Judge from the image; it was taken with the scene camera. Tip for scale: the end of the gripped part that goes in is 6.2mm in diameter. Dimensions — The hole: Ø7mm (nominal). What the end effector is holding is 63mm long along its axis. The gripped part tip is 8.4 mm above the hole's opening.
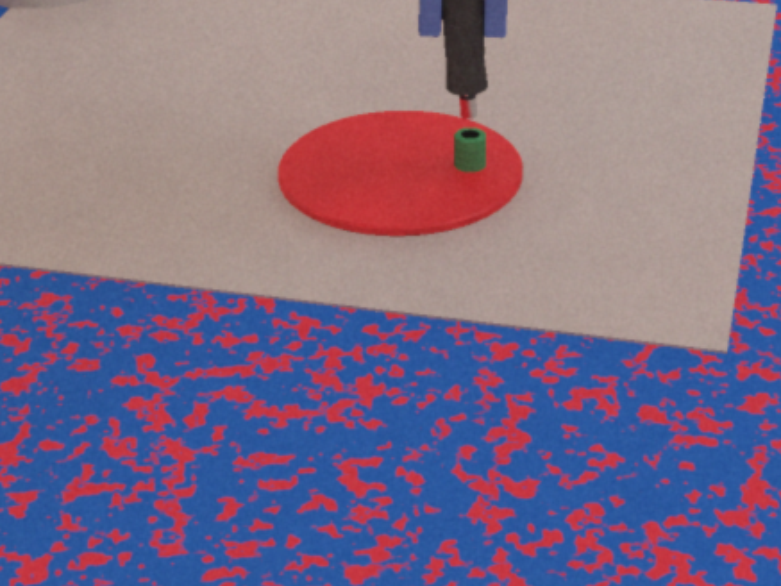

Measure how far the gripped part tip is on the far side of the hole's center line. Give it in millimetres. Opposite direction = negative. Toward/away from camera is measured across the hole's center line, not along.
-1.5

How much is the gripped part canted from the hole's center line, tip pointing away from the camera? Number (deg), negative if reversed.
0

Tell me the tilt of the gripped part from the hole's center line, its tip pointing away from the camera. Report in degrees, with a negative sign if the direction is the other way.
0

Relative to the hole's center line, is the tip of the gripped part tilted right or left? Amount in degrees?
right, 3°

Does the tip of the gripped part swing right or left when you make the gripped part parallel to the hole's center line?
left
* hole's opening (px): (470, 134)
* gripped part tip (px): (468, 115)
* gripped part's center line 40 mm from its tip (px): (462, 13)
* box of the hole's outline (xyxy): [460, 129, 479, 138]
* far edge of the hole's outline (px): (470, 129)
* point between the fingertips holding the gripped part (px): (461, 30)
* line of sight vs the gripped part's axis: 63°
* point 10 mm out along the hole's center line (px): (470, 109)
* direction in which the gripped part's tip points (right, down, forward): [0.06, 0.85, 0.52]
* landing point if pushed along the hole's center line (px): (468, 136)
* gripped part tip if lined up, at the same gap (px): (470, 113)
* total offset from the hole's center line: 1.6 mm
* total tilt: 3°
